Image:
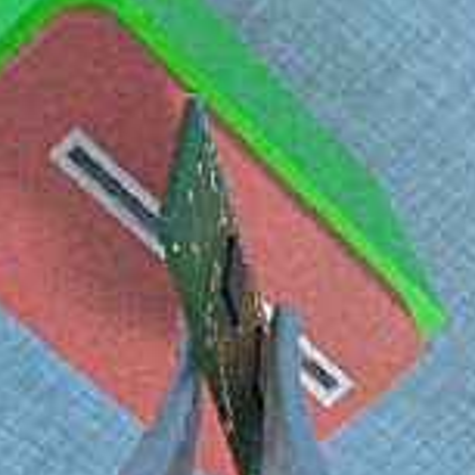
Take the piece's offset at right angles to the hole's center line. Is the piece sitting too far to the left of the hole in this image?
No

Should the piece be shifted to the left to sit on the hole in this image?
Yes

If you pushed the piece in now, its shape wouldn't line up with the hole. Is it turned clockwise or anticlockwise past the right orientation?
It's turned clockwise past it.

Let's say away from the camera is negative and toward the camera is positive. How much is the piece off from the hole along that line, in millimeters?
+4.7 mm

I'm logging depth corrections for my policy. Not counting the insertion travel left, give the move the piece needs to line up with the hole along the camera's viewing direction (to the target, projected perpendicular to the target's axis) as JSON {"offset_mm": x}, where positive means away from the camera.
{"offset_mm": 4.7}

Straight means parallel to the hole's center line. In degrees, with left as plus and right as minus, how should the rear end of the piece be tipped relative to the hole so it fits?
-8.6°

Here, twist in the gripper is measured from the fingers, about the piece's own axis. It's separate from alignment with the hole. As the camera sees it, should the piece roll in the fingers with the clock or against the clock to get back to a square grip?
with the clock

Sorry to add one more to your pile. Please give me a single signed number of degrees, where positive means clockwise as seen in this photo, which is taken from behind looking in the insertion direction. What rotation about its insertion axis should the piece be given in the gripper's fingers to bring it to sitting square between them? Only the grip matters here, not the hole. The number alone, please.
18.7

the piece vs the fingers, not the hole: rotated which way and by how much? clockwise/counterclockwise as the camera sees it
counterclockwise, 18.7°
